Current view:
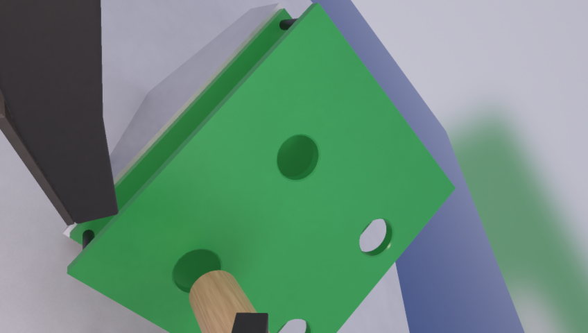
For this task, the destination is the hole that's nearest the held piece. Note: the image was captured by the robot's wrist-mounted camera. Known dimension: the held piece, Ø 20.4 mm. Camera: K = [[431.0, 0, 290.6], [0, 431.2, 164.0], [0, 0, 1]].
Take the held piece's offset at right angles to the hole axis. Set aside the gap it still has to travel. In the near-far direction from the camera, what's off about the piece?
It's too far from the camera.

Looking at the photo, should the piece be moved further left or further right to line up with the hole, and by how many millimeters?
Further left, 2.0 mm

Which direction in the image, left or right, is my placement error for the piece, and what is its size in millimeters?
Right, 2.0 mm
